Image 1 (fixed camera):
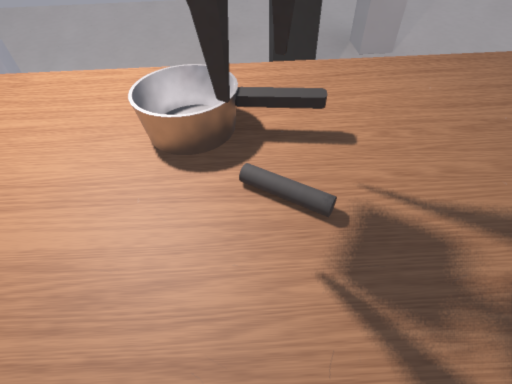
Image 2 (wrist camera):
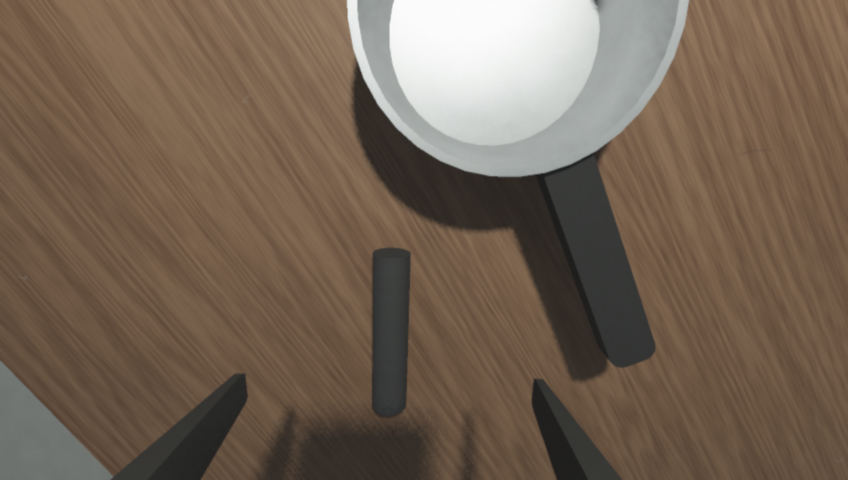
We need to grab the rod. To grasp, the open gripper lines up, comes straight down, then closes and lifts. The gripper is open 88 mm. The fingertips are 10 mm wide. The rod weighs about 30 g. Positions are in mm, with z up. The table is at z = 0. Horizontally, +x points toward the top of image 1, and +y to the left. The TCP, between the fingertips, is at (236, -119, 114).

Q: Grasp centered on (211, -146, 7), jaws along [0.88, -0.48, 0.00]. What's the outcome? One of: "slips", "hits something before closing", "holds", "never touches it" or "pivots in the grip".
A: holds
